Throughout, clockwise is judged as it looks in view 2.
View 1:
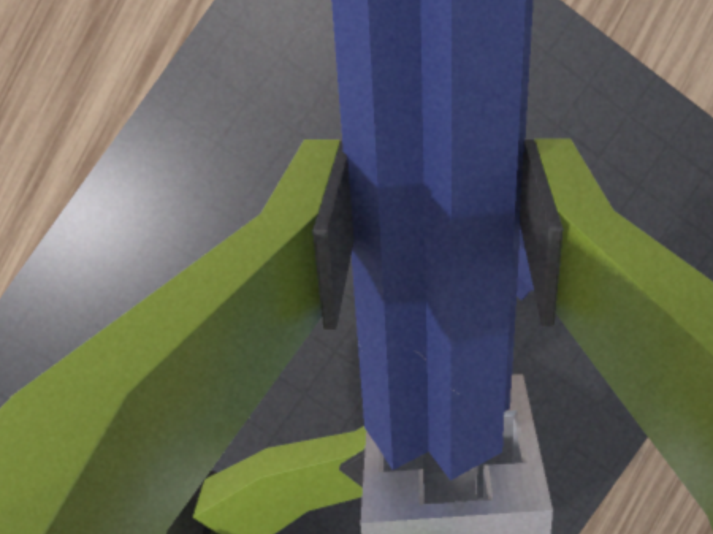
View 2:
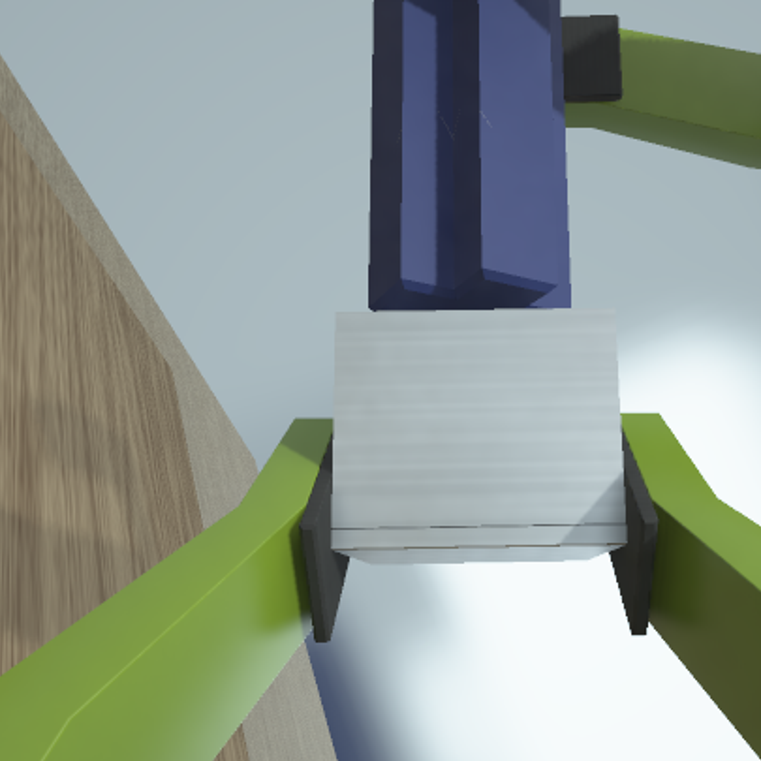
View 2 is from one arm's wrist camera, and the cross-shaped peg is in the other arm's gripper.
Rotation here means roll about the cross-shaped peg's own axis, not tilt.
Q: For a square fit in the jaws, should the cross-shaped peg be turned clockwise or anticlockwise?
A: anticlockwise
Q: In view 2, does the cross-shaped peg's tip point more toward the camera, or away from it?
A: toward
